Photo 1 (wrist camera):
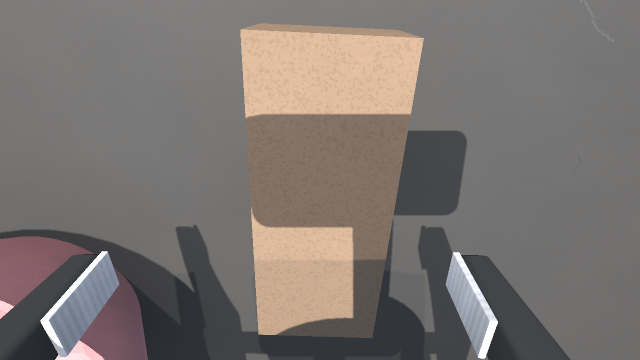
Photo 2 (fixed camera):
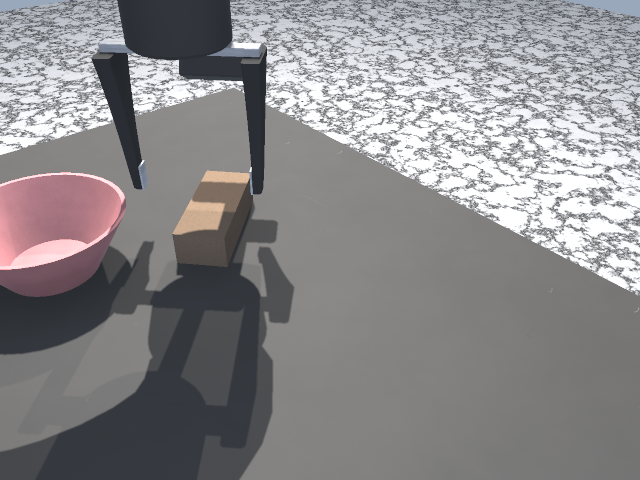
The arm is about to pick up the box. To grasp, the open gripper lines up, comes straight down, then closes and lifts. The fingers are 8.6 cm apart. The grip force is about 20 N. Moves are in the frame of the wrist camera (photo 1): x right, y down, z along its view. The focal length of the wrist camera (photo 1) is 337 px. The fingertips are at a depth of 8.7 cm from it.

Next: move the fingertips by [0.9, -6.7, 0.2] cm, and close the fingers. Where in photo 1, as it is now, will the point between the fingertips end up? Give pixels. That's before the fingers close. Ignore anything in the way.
[317, 11]

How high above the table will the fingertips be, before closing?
0.9 cm

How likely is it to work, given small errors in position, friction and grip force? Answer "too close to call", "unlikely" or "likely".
too close to call

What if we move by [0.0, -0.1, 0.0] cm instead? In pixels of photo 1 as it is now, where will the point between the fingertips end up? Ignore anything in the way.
[280, 262]
